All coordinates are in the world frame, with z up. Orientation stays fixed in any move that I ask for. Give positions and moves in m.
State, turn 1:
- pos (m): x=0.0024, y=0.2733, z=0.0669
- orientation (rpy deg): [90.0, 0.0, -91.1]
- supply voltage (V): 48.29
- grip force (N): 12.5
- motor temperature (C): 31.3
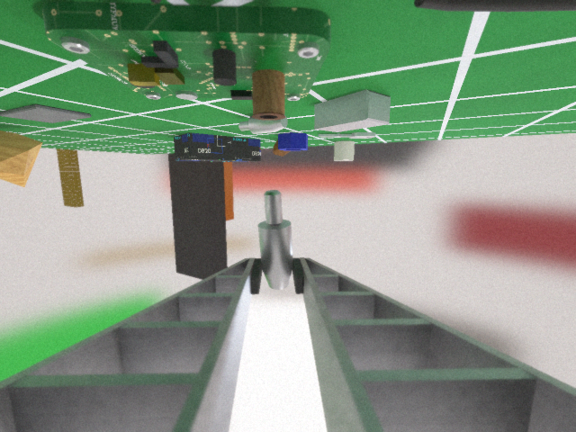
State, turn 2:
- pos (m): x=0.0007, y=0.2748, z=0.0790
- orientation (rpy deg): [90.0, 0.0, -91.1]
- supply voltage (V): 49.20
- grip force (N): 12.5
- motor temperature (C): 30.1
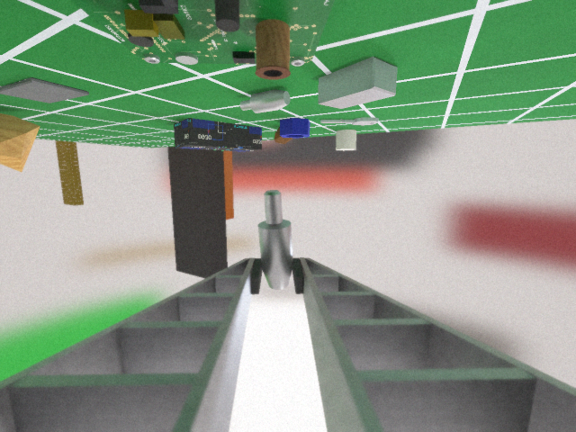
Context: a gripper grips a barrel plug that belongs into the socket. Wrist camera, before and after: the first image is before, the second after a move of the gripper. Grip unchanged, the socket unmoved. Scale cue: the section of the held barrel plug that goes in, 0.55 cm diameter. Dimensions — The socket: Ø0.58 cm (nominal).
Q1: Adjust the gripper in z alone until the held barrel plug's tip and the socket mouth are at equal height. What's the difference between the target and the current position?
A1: x=0.0000, y=0.0000, z=-0.0349
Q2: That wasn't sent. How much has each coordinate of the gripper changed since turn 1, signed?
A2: x=-0.0017, y=0.0015, z=0.0121
